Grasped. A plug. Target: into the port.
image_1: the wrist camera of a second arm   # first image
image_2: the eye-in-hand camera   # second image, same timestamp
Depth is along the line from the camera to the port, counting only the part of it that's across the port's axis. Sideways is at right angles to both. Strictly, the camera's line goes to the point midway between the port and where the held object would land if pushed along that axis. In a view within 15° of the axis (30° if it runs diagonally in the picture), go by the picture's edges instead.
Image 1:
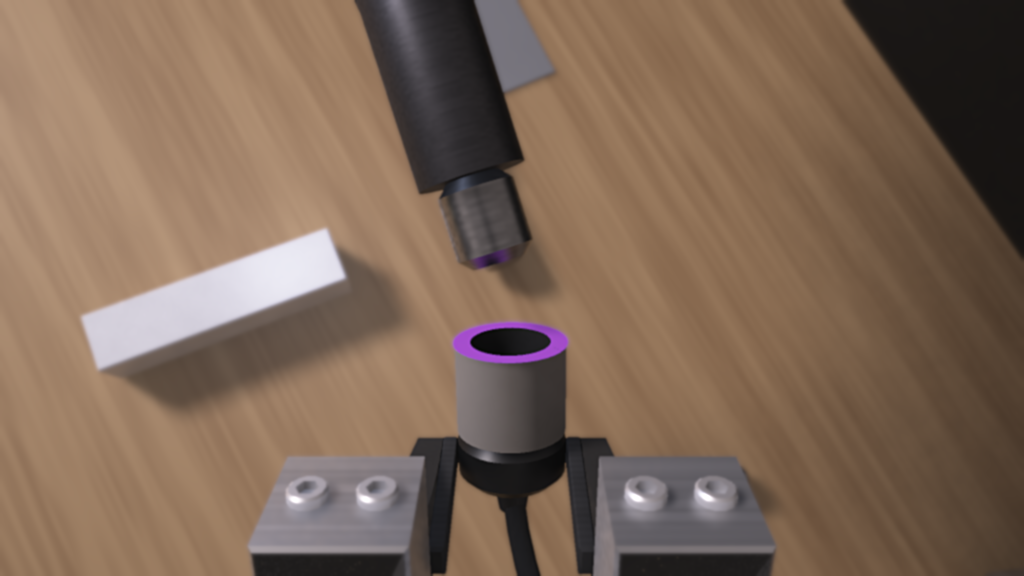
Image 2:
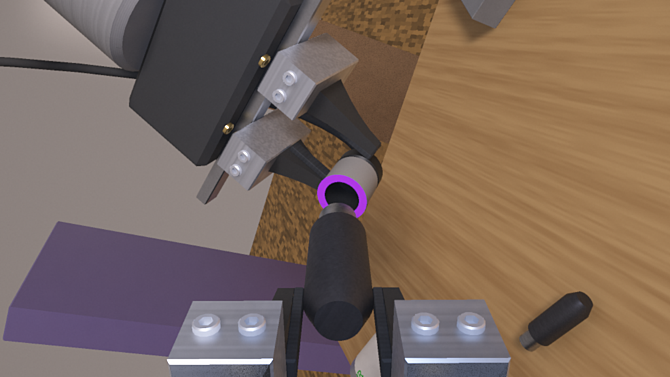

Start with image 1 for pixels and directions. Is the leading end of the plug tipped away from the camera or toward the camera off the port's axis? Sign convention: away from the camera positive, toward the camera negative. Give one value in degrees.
-13
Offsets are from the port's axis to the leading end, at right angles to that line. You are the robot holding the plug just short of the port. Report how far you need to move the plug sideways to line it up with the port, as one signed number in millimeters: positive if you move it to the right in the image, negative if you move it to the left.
+1.6 mm
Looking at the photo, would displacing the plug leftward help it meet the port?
No
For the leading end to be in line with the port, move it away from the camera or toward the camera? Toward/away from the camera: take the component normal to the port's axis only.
Toward
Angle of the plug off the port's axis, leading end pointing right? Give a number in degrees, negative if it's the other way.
17
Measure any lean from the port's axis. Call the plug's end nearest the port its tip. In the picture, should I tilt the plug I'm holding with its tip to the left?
Yes
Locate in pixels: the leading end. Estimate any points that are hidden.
(499, 262)
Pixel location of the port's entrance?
(510, 341)
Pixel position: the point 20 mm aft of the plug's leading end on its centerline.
(460, 140)
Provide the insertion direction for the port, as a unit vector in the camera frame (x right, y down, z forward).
[0.01, 0.96, 0.29]
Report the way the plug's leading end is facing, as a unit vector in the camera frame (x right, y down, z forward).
[0.30, 0.95, 0.07]
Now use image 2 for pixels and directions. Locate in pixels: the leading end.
(337, 217)
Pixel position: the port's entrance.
(341, 197)
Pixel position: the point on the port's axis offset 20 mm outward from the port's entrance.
(321, 228)
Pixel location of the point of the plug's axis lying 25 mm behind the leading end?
(338, 255)
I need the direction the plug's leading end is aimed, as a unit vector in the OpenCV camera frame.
[0.00, -0.38, 0.92]
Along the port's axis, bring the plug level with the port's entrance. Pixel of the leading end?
(349, 199)
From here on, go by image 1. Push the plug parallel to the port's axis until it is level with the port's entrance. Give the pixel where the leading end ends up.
(500, 336)
